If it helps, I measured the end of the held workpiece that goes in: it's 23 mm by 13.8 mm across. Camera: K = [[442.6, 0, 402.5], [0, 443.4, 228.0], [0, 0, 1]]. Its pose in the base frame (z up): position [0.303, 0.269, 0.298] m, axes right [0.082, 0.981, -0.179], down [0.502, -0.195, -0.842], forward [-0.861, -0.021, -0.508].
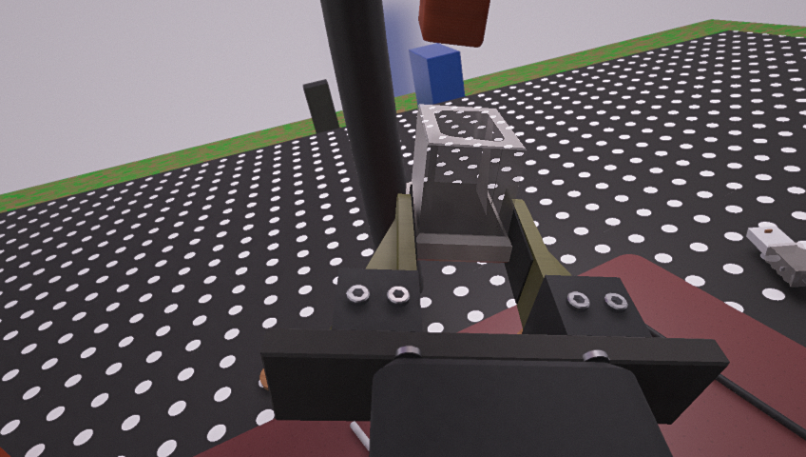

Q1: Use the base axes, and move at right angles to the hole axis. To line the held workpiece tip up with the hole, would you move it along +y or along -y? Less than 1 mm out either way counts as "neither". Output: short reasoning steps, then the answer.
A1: Move right ≈ 7.8 mm, along [0.21, 0.95, -0.24]
Move farther from the camera ≈ 1.3 mm, along [-0.98, 0.21, -0.03]
y: 7.8 × 0.95 + 1.3 × 0.21 = 7.7 mm
=> +y
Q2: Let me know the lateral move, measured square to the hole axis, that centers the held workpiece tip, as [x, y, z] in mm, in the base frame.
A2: [0.4, 7.6, -1.9]
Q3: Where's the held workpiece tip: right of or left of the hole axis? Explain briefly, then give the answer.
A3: Leading end at (447, 33), hole at (466, 123)
Gap along the axis ≈ 22.0 mm
Pushed straight in, it lands at (437, 122)
Its miss has a component of 29.0 px left
Scale that way ≈ 3.73 px/mm
Offset = 29.0 / 3.73 = 7.8 mm
=> Left
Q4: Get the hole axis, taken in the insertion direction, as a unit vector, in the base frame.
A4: [-0.02, -0.25, -0.97]
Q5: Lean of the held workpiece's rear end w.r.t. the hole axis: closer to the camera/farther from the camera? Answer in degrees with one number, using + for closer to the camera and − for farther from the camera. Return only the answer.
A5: 6
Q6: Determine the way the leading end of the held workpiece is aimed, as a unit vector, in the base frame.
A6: [-0.12, -0.24, -0.96]
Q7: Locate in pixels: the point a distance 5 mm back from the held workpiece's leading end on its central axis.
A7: (450, 11)
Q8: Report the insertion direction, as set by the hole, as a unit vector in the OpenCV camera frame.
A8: [-0.07, 0.85, 0.52]
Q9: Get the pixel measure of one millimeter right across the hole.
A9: 3.7
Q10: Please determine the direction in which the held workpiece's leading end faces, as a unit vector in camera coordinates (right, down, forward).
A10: [-0.08, 0.80, 0.60]
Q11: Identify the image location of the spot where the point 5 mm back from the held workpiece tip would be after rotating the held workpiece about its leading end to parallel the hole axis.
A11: (450, 10)
